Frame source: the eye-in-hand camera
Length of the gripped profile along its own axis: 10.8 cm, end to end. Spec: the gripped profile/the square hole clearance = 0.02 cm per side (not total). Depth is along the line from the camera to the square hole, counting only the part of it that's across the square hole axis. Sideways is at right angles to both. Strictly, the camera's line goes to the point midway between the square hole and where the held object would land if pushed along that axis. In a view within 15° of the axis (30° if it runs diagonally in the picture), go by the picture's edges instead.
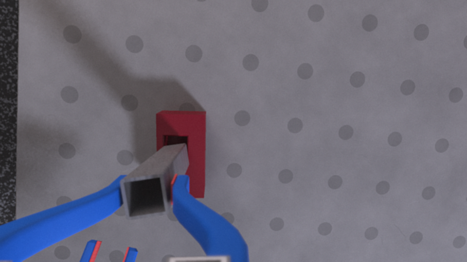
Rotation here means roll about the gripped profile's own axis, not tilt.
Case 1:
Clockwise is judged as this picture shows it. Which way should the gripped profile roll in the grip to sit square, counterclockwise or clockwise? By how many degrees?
Clockwise, 8.8°

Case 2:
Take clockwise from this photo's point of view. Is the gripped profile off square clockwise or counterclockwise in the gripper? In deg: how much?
Counterclockwise, 8.8°

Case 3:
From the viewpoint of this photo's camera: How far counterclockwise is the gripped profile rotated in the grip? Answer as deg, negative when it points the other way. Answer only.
8.8
